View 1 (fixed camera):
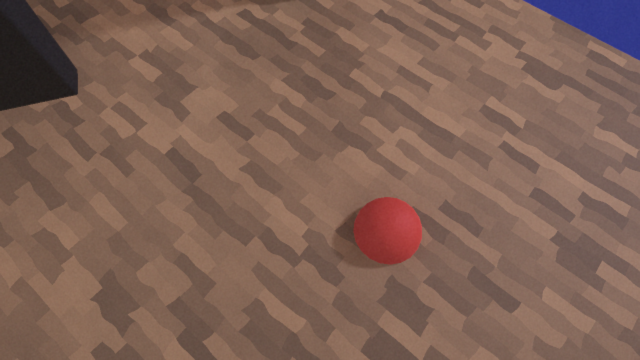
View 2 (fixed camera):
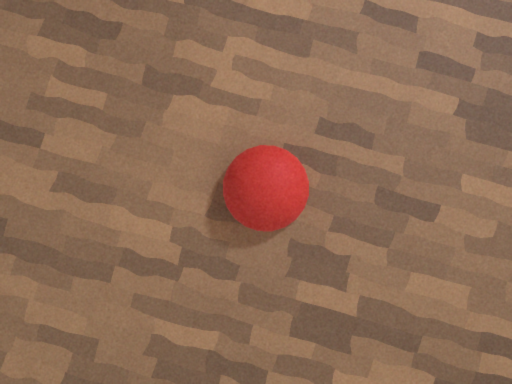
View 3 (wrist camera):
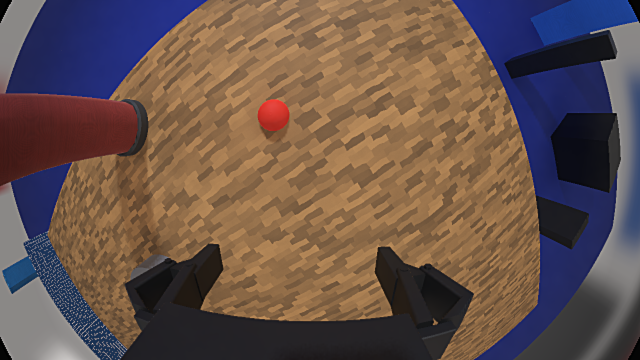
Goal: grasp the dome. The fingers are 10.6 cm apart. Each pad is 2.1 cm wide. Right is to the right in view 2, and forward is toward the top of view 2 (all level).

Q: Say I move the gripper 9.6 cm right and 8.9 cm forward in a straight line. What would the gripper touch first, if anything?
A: Nothing
